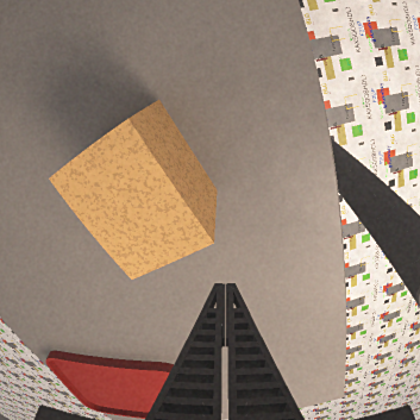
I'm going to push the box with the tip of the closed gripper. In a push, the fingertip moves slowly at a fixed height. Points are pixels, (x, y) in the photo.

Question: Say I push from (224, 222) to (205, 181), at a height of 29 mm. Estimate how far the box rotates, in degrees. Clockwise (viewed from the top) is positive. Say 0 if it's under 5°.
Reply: -19
